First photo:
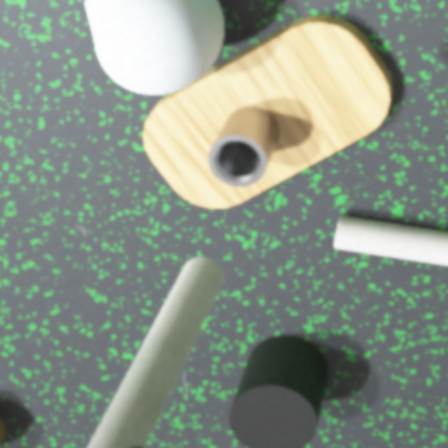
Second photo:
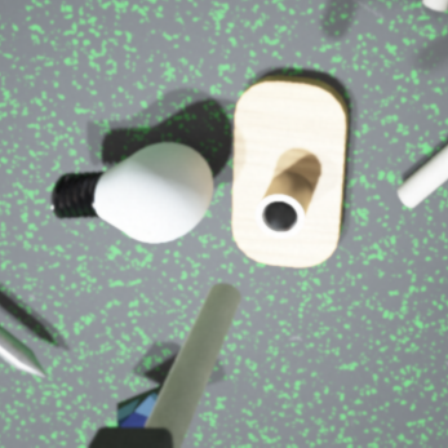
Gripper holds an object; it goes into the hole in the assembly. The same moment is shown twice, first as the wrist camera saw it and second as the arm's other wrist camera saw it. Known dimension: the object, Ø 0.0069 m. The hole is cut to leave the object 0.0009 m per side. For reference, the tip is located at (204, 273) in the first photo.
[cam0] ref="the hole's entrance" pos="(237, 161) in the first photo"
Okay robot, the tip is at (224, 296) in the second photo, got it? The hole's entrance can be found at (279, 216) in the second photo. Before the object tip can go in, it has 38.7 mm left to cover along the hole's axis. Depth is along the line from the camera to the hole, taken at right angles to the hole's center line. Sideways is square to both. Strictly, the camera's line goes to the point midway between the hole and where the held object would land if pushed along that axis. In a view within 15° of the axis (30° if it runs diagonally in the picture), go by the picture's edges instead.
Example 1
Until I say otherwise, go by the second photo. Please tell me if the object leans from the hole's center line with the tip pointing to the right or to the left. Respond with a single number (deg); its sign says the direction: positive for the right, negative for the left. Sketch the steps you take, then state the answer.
Tip at (224, 296)
20 mm back along its center line: (186, 383)
If it were straight, that would be at (185, 377)
The difference has a component of 3.0 px to the right
At about 5.65 px/mm, that's 3.0 / 5.65 = 0.5 mm
Its back end leans asin(0.5 / 20) = 1° that way, so its tip points to the left
Final answer: -1
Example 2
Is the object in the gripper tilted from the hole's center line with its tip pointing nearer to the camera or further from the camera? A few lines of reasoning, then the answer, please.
If it were straight, the object would be seen about 44° from end-on
It's seen about 47° from end-on
Its back end leans 47 - 44 = 3° further from the camera, so its tip points nearer to the camera
Final answer: nearer
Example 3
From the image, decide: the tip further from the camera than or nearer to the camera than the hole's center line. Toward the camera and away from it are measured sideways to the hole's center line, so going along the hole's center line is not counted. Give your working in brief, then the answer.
The second photo: tip at (224, 296), hole at (279, 216)
The first photo: tip at (204, 273), hole at (237, 161)
Let g be the gap along the axis, d the offset away from the second photo's camera, and s the offset to the right in the second photo
s ≈ -3.9 mm
In the second photo it looks 17.8 mm out along the axis: 0.61 g + 0.79 d + 0.01 s = 17.8
In the first photo it looks 3.2 mm across the axis (right is positive): -0.79 d + 0.62 s = 3.2
Solving: g = 38.5 mm, d = -7.1 mm
Final answer: nearer
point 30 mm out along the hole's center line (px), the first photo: (187, 263)
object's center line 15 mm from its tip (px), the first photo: (166, 349)
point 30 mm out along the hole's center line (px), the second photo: (243, 299)
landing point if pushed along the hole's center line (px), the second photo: (276, 189)
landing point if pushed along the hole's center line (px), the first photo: (265, 139)
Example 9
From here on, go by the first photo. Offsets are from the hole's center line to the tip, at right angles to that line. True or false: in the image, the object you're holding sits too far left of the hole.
False
